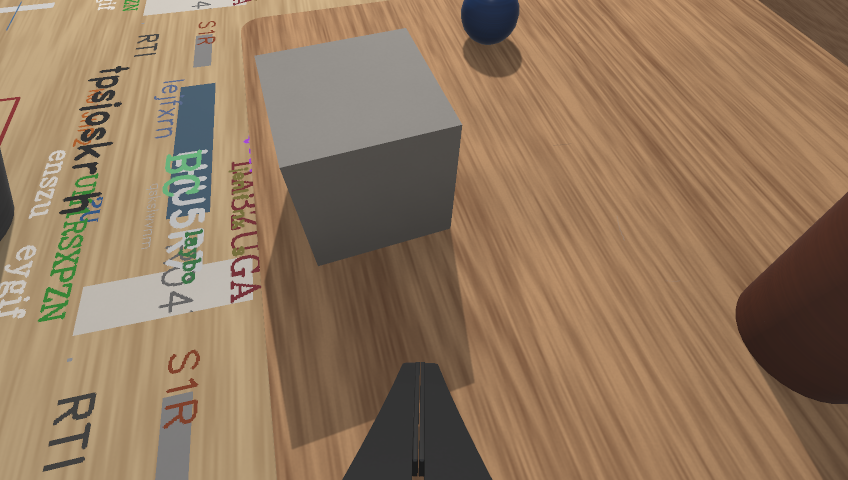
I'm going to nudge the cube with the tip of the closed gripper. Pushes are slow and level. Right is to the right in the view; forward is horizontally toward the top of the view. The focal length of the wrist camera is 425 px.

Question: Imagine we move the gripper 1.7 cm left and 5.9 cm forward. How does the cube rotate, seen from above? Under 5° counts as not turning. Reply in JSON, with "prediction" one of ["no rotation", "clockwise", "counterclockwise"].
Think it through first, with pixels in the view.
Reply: The push goes from (420, 368) to (374, 208).
In the view, it goes mostly up.
The center of mass is at (361, 149). Projected to the push's height, it's at (364, 175).
The push's line passes through the center of mass.
Pushing up, through the center of mass, slides it with almost no turn.
Answer: {"prediction": "no rotation"}

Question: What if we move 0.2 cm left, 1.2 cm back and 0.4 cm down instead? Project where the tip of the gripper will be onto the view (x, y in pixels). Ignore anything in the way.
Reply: (414, 414)

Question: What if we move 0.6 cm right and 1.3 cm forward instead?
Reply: (440, 327)
